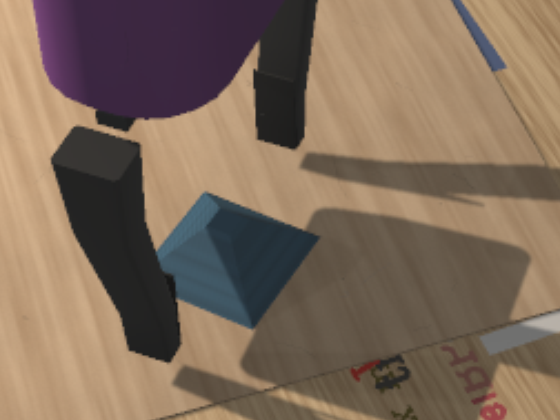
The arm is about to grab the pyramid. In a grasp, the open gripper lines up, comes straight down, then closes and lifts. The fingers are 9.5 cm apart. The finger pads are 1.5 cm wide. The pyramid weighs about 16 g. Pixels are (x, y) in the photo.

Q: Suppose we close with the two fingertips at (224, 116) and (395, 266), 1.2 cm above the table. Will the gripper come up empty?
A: Yes
